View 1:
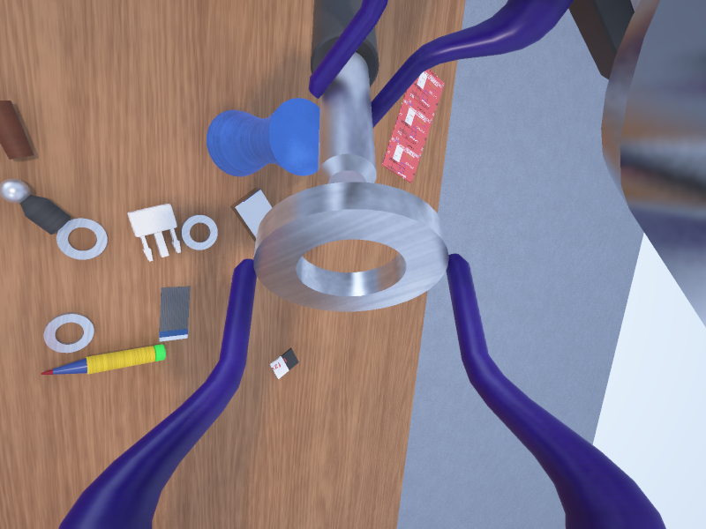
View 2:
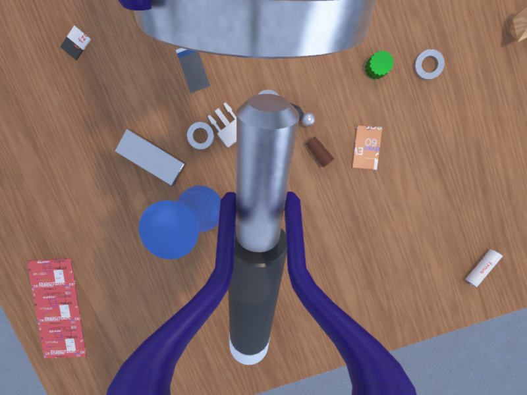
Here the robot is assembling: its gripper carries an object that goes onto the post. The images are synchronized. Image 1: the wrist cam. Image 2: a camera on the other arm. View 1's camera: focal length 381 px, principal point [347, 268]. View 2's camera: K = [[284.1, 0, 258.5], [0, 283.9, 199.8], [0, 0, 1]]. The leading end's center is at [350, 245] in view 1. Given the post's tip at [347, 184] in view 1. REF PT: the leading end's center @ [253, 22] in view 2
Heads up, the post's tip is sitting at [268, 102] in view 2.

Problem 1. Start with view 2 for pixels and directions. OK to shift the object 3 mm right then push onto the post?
Yes. It's already straight, so go ahead.
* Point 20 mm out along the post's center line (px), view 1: [349, 276]
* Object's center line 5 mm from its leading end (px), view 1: [351, 269]
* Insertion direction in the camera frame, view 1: [-0.02, -0.85, 0.52]
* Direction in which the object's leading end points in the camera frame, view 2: [-0.05, 0.72, 0.69]
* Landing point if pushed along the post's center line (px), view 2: [251, 94]
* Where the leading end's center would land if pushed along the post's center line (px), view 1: [349, 199]
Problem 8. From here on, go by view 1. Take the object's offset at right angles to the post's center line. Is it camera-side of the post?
No.
